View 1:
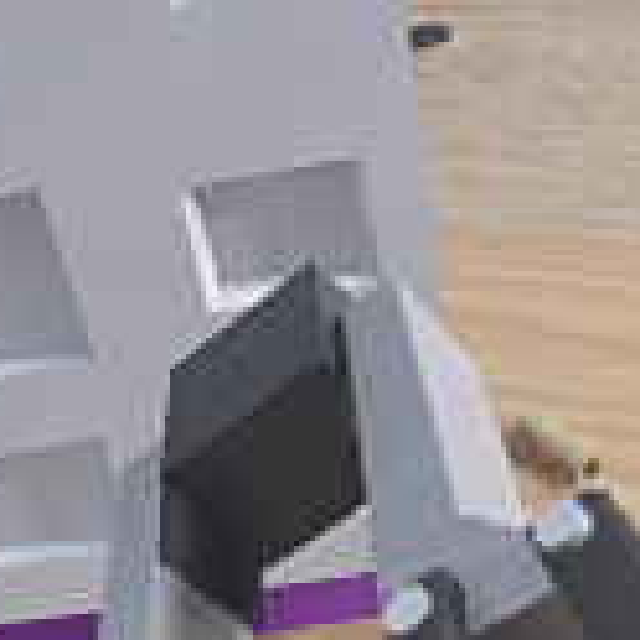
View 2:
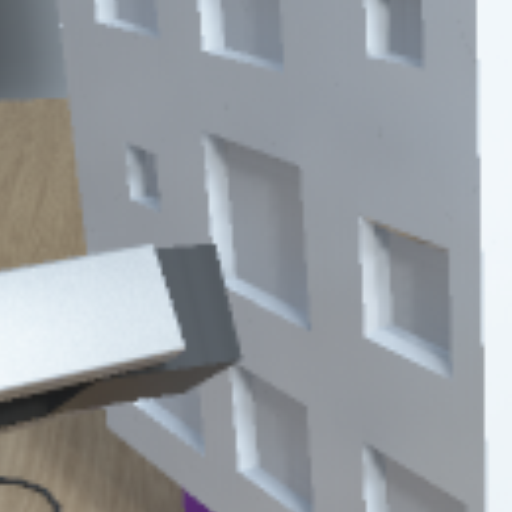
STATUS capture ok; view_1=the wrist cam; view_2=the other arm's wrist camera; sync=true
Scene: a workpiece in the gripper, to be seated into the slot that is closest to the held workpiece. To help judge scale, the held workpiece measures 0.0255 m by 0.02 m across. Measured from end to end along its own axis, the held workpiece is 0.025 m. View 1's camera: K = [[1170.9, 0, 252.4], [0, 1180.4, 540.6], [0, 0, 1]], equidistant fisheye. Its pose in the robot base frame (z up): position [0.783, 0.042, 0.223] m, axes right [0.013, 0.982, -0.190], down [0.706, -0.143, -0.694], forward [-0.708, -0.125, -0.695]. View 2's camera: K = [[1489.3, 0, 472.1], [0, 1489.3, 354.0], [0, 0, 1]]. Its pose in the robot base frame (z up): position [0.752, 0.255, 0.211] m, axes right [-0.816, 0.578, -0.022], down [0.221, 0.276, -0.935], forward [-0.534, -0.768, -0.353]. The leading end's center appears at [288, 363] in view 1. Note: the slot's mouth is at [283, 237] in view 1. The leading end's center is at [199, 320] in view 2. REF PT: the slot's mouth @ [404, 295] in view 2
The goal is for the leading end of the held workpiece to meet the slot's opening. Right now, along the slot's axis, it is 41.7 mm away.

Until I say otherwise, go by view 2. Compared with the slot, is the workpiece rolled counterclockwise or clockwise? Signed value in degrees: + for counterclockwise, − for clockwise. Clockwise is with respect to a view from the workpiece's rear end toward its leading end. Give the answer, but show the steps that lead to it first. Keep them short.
Across its leading end, its midline runs from [186, 265] to [212, 377]
Matched to the slot, that would run from [199, 264] to [199, 376]
So it's rolled about 30° counterclockwise
=> 30
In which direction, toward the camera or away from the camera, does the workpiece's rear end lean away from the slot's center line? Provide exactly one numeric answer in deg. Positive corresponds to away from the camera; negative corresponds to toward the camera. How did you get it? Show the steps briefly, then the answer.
If it were straight, the workpiece would be seen about 67° from end-on
It's seen about 66° from end-on
Its rear end leans 67 - 66 = 1° toward the camera, so its leading end points away from the camera
=> -1
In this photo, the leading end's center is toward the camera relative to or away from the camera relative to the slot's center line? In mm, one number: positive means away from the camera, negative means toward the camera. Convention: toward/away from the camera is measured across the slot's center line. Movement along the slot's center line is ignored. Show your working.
View 2: leading end at [199, 320], slot at [404, 295]
View 1: leading end at [288, 363], slot at [283, 237]
Let g be the gap along the axis, d the offset away from view 2's camera, and s the offset downward in view 2
s ≈ -3.9 mm
In view 2 it looks 35.1 mm out along the axis: 0.86 g + 0.5 d = 35.1
In view 1 it looks -0.4 mm across the axis (right is positive): -0.89 d + 0.46 s = -0.4
Solving: g = 41.7 mm, d = -1.6 mm
=> -1.6
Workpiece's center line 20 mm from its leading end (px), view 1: [292, 447]
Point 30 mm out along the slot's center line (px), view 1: [289, 339]
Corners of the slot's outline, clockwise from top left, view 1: [192, 197], [351, 169], [369, 276], [218, 301]
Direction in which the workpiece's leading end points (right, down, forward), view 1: [0.00, -0.64, 0.77]
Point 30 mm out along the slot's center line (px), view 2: [261, 329]
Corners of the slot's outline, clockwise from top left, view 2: [364, 226], [442, 257], [445, 367], [369, 329]
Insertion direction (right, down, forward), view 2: [0.82, -0.22, 0.53]
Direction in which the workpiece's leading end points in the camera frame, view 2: [0.81, -0.13, 0.57]
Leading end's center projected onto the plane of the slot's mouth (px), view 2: [403, 274]
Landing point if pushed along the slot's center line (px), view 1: [279, 215]
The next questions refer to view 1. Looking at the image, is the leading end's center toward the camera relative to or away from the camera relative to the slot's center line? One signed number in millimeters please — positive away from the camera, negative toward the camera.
-4.3
